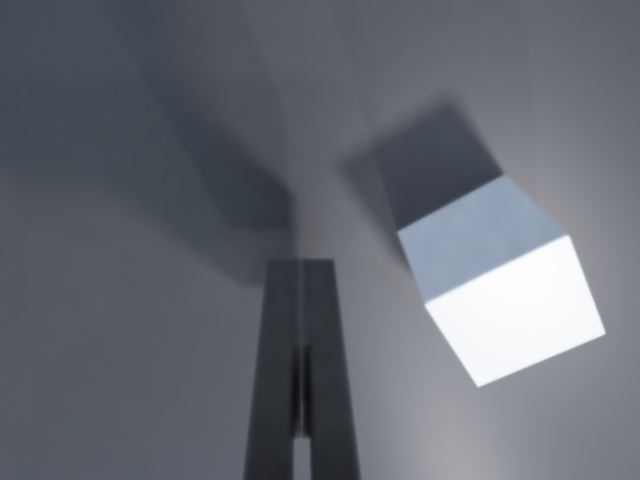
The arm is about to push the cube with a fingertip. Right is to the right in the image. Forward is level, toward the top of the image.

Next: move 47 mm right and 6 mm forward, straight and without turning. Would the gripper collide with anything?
Yes.

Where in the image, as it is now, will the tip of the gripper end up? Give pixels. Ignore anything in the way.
(548, 271)
